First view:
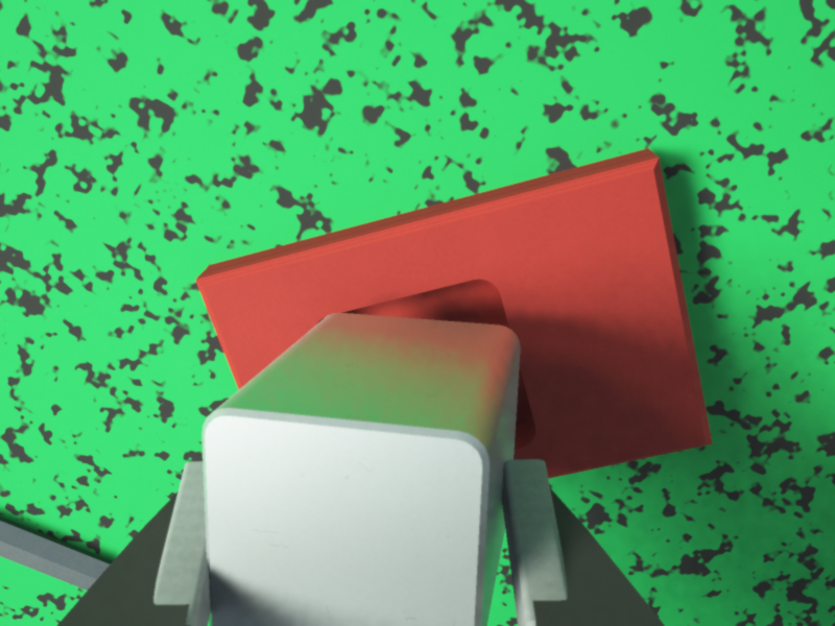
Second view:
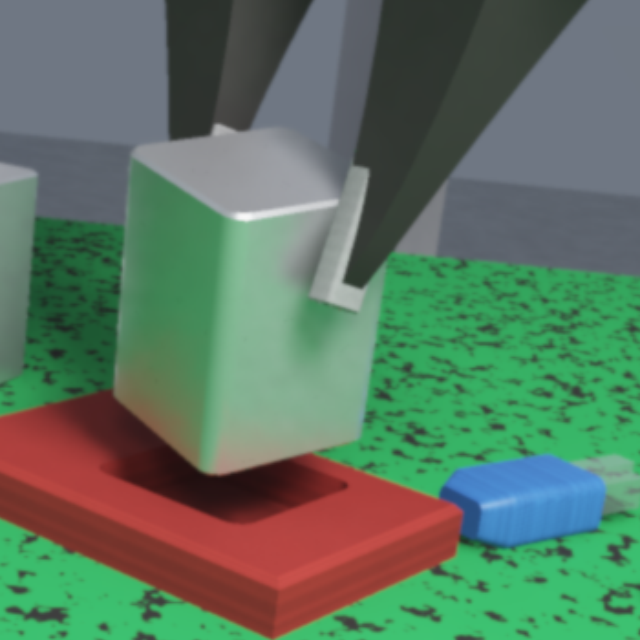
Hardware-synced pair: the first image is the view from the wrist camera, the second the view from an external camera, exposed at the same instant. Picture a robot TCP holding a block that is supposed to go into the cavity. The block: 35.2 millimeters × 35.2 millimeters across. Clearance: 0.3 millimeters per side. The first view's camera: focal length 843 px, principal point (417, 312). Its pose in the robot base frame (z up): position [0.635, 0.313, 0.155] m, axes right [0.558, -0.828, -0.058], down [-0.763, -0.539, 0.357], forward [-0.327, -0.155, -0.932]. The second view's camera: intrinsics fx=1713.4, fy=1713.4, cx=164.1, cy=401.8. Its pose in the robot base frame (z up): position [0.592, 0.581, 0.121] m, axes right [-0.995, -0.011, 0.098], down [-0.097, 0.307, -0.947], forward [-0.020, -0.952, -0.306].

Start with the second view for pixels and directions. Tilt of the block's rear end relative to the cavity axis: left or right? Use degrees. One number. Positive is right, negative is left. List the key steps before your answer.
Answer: Leading end at (235, 416)
30 mm back along its center line: (251, 267)
If it were straight, that would be at (254, 258)
The difference has a component of 1.4 px left
At about 5.63 px/mm, that's 1.4 / 5.63 = 0.2 mm
Its rear end leans asin(0.2 / 30) = 0° that way
=> 0
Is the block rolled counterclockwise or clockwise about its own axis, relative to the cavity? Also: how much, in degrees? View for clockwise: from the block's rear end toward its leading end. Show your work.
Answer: Across its leading end, its midline runs from (158, 434) to (309, 399)
Matched to the cavity, that would run from (175, 446) to (291, 389)
So it's rolled about 17° clockwise
=> clockwise, 17 deg
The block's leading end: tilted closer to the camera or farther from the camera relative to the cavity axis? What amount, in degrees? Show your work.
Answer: If it were straight, the block would be seen about 72° from end-on
It's seen about 62° from end-on
Its rear end leans 72 - 62 = 10° closer to the camera, so its leading end points farther from the camera
=> farther, 10 deg
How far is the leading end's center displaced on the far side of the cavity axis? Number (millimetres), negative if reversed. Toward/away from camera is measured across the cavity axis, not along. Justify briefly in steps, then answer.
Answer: The second view: leading end at (235, 416), cavity at (224, 476)
The first view: leading end at (415, 413), cavity at (426, 383)
Let g be the gap along the axis, d the offset away from the second view's camera, and s the offset to the right in the second view
s ≈ 0.8 mm
In the second view it looks 11.2 mm out along the axis: 0.94 g + 0.34 d = 11.2
In the first view it looks -1.2 mm across the axis (right is positive): 0.85 d - 0.53 s = -1.2
Solving: g = 12.2 mm, d = -0.9 mm
=> -0.9
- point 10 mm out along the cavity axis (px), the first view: (423, 408)
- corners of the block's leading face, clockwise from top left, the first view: (324, 314), (517, 329), (506, 511), (324, 490)
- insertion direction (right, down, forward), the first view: [0.06, -0.36, 0.93]
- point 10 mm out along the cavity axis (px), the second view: (230, 426)
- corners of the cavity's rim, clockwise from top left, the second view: (89, 467), (211, 431), (357, 485), (240, 528)
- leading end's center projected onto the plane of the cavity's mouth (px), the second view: (228, 478)
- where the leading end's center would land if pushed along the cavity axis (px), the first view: (419, 383)
